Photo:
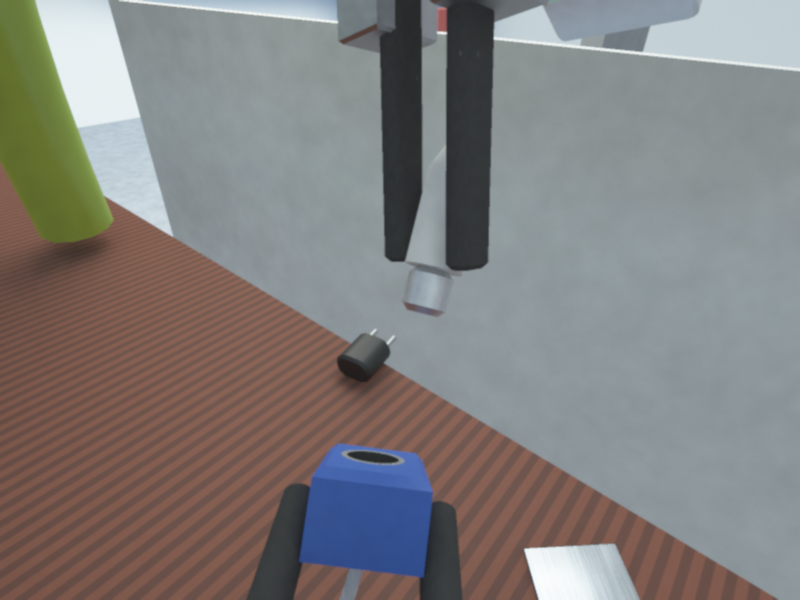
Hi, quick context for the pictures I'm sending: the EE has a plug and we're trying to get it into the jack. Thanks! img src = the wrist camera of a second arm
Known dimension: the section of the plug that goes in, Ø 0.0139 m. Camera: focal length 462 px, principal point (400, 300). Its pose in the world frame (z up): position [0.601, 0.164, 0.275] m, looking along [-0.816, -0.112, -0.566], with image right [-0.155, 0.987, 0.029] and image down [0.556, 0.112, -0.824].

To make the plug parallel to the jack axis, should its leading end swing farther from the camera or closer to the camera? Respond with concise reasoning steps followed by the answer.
If it were straight, the plug would be seen about 97° from end-on
It's seen about 90° from end-on
Its tail end leans 97 - 90 = 7° closer to the camera, so its leading end points farther from the camera
Answer: Closer
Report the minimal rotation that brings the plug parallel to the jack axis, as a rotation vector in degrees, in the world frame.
[5, -6, 5]
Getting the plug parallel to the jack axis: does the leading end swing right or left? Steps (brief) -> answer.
Leading end at (422, 313)
20 mm back along its center line: (438, 250)
If it were straight, that would be at (430, 250)
The difference has a component of 7.7 px right
At about 3.24 px/mm, that's 7.7 / 3.24 = 2.4 mm
Its tail end leans asin(2.4 / 20) = 7° that way, so its leading end points left
Answer: Right
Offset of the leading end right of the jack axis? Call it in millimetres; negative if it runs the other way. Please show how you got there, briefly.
Leading end at (422, 313), jack at (373, 457)
Gap along the axis ≈ 42.1 mm
Pushed straight in, it lands at (405, 454)
Its miss has a component of 31.4 px right
Scale that way ≈ 3.52 px/mm
Offset = 31.4 / 3.52 = 8.9 mm
Answer: +8.9
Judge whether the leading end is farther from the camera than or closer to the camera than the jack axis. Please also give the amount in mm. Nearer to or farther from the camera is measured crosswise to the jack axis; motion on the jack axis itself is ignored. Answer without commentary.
9.2 mm farther
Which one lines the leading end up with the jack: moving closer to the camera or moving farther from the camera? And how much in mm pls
9.2 mm closer
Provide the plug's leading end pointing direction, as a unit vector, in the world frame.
[0.59, -0.13, -0.80]
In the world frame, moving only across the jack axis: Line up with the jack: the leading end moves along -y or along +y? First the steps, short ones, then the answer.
Move right ≈ -8.9 mm, along [-0.07, 1.00, -0.06]
Move farther from the camera ≈ -9.2 mm, along [-0.73, -0.09, -0.67]
y: -8.9 × 1.0 + -9.2 × -0.09 = -8.1 mm
Answer: -y
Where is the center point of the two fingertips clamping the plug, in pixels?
(433, 264)
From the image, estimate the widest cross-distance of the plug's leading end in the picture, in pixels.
32
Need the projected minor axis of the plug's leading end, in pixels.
1
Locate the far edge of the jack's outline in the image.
(374, 452)
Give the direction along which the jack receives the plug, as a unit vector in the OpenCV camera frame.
[-0.13, 0.98, -0.14]
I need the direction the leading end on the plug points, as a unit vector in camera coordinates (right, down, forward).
[-0.24, 0.97, -0.02]
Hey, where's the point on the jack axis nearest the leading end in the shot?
(392, 306)
